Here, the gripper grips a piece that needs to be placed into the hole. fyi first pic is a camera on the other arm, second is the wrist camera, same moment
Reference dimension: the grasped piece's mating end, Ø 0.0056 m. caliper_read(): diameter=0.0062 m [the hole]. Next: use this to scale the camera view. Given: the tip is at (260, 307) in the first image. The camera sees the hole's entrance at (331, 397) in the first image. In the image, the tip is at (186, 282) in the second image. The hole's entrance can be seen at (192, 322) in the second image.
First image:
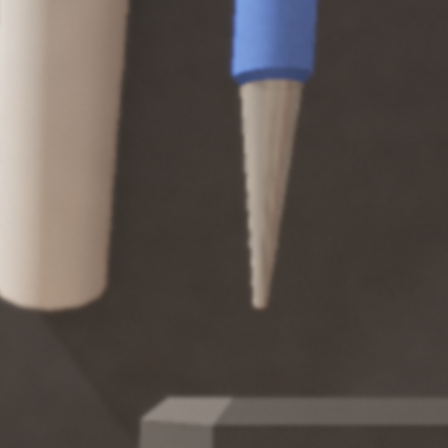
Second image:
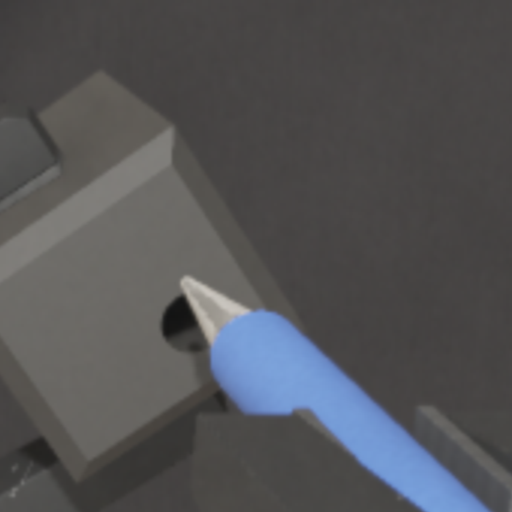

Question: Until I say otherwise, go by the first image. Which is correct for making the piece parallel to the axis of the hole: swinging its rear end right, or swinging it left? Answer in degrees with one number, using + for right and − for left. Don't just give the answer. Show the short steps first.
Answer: Tip at (260, 307)
20 mm back along its center line: (271, 100)
If it were straight, that would be at (267, 100)
The difference has a component of 3.4 px right
At about 10.76 px/mm, that's 3.4 / 10.76 = 0.3 mm
Its rear end leans asin(0.3 / 20) = 1° that way, so its tip points left
Answer: -1

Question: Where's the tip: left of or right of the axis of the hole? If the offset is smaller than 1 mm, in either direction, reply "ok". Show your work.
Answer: Tip at (260, 307), hole at (331, 397)
Gap along the axis ≈ 8.9 mm
Pushed straight in, it lands at (257, 397)
Its miss has a component of 73.9 px left
Scale that way ≈ 10.59 px/mm
Offset = 73.9 / 10.59 = 7.0 mm
Answer: left

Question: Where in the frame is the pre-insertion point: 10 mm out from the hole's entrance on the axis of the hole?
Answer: (335, 295)

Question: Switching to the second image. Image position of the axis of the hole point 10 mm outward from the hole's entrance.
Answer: (218, 351)

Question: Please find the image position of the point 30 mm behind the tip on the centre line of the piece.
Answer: (283, 383)

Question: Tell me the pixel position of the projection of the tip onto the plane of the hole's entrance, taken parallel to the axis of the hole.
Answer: (164, 259)
